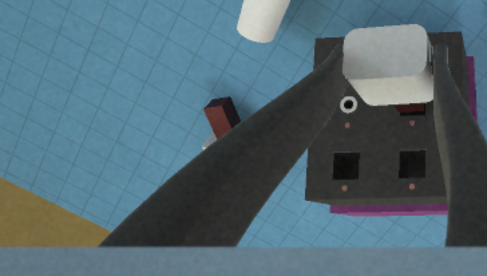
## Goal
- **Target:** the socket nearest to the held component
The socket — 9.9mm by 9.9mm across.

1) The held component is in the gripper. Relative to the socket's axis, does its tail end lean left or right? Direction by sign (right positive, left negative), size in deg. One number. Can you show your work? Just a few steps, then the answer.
Tip at [411, 100]
30 mm back along its center line: [392, 66]
If it were straight, that would be at [396, 77]
The difference has a component of 4.1 px left
At about 3.05 px/mm, that's 4.1 / 3.05 = 1.3 mm
Its tail end leans asin(1.3 / 30) = 2° that way, so its tip points right
So: -2
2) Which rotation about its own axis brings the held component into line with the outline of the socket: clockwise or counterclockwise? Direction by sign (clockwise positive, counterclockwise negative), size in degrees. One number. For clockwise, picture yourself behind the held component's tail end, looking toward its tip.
1
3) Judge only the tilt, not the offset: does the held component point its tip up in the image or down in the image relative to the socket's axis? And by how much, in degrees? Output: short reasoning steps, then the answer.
Tip at [411, 100]
30 mm back along its center line: [392, 66]
If it were straight, that would be at [396, 77]
The difference has a component of 11.1 px up in the image
At about 2.96 px/mm, that's 11.1 / 2.96 = 3.8 mm
Its tail end leans asin(3.8 / 30) = 7° that way, so its tip points down in the image
So: Down, 7°
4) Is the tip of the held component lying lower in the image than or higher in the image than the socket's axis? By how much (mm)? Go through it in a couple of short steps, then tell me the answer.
Tip at [411, 100], socket at [412, 102]
Gap along the axis ≈ 3.0 mm
Pushed straight in, it lands at [412, 101]
Its miss has a component of 0.3 px up in the image
Scale that way ≈ 2.56 px/mm
Offset = 0.3 / 2.56 = 0.1 mm
So: Higher, 0.1 mm
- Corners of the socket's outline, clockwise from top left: [400, 90], [425, 89], [425, 114], [399, 115]
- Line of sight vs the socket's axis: 17°
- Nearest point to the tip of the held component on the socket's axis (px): [411, 100]
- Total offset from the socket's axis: 0.1 mm
